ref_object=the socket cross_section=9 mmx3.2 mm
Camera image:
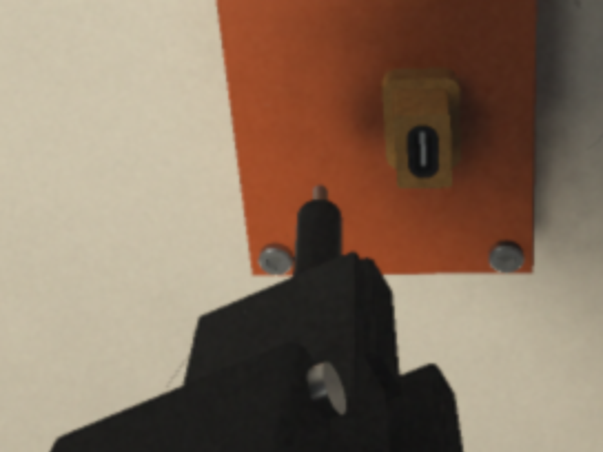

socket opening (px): [423, 152]
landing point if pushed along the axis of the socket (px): [324, 169]
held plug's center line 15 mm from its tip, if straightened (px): [314, 269]
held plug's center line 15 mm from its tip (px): [319, 259]
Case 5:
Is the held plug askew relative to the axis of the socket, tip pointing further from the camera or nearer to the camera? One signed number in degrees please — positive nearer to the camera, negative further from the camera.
-7
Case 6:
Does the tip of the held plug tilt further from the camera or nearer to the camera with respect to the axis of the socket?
further
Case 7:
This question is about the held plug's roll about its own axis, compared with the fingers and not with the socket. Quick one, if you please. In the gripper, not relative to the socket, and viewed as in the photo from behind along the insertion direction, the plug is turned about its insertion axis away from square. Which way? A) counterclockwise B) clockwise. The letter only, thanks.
B
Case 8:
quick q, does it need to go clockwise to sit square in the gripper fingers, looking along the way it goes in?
no
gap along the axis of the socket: 10 mm
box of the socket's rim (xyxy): [413, 130, 432, 172]
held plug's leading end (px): [320, 206]
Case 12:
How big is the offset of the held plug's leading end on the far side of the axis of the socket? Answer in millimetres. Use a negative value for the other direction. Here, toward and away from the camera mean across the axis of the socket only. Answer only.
5
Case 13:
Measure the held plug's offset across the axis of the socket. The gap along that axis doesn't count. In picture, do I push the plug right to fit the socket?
Yes
